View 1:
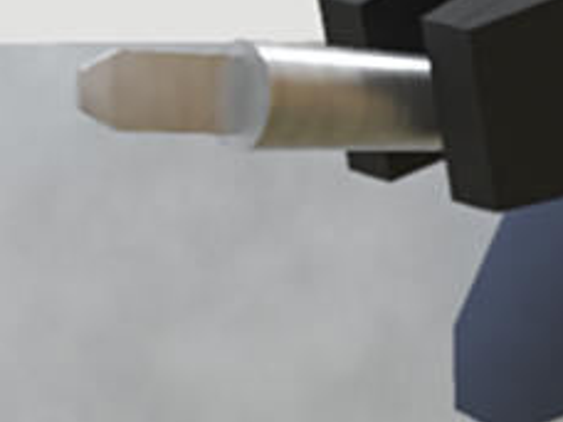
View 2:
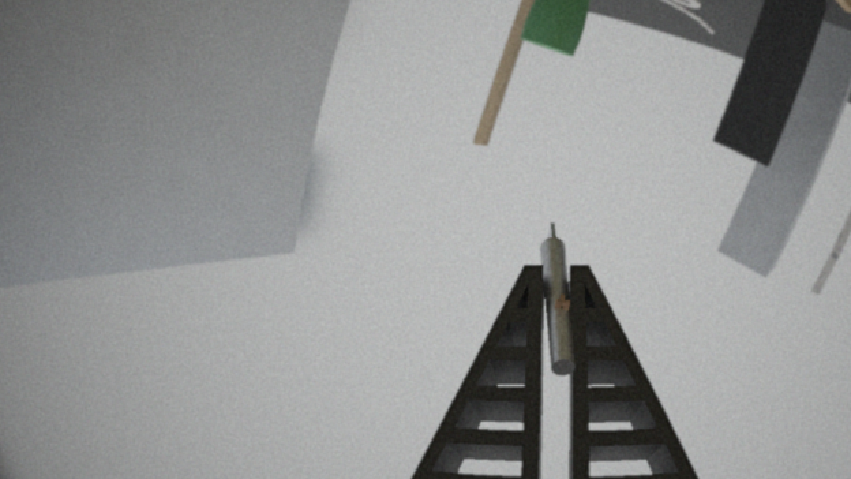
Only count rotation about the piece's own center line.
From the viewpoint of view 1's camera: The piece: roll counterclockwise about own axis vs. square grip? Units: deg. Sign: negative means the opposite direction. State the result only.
11.6

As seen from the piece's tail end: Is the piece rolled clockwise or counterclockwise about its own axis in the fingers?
Clockwise

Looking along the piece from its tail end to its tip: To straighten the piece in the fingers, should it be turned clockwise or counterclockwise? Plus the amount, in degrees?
11.6 deg counterclockwise

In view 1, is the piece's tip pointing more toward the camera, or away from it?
Toward

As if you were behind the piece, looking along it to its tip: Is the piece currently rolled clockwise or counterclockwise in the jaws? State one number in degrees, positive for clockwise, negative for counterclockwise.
11.6
